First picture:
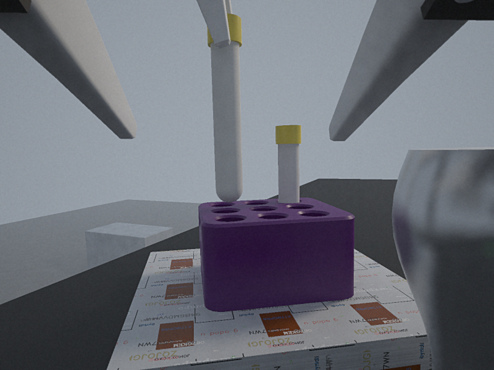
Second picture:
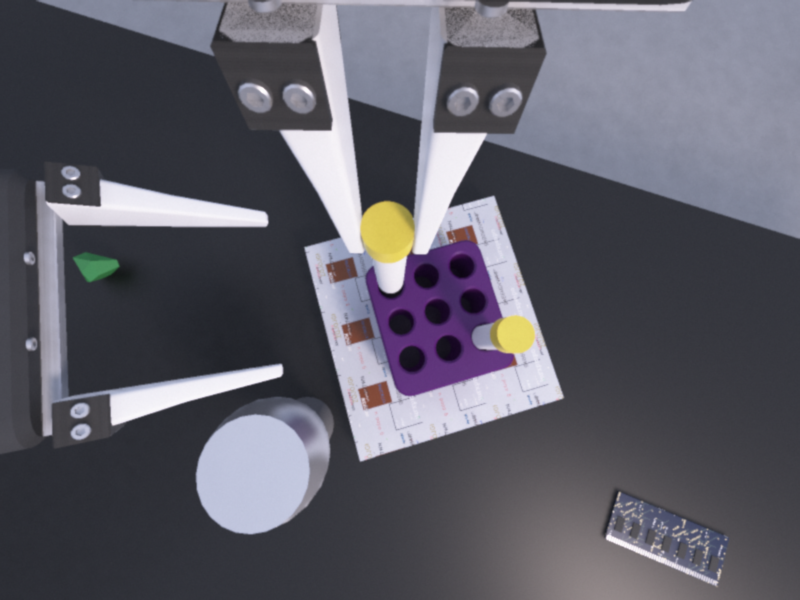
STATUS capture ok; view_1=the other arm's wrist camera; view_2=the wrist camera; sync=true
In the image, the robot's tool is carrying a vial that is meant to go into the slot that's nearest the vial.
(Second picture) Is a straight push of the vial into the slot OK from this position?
Yes. It's lined up and straight, so push it straight in.
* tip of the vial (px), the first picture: (229, 202)
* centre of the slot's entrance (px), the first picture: (230, 218)
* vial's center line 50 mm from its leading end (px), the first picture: (227, 120)
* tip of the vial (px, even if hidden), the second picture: (390, 282)
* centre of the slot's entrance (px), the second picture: (390, 285)
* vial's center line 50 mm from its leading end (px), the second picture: (389, 265)
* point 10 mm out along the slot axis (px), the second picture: (390, 282)
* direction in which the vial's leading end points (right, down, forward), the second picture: [-0.02, 0.14, 0.99]
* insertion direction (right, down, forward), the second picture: [-0.02, 0.14, 0.99]
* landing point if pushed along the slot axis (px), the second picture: (390, 285)
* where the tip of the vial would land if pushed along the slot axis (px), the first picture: (230, 218)
